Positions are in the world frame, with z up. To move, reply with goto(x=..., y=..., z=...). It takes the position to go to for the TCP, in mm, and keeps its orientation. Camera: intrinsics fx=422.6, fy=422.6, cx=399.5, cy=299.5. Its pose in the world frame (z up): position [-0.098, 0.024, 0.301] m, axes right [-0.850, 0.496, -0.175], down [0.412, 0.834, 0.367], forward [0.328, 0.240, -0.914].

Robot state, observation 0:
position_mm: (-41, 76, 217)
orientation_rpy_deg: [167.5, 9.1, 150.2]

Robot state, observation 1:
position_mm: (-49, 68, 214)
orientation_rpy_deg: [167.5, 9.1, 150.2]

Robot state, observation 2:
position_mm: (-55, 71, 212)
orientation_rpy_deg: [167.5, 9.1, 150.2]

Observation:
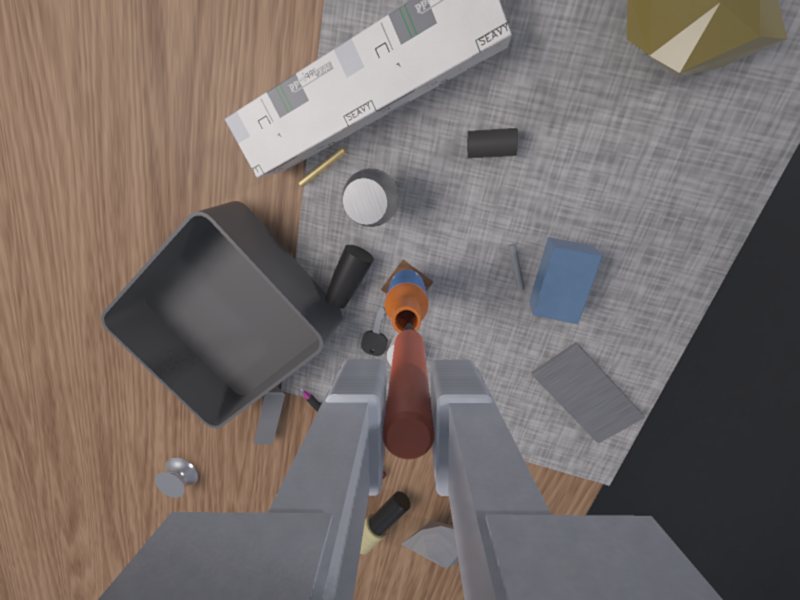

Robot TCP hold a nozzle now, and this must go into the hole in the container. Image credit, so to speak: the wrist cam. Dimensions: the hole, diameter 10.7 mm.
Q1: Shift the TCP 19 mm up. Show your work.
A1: Now at (-55, 71, 212)
Move by (0, 0, 19)
x: -55 + 0 = -55
y: 71 + 0 = 71
z: 212 + 19 = 231
Answer: goto(x=-55, y=71, z=231)

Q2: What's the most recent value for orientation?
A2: [167.5, 9.1, 150.2]
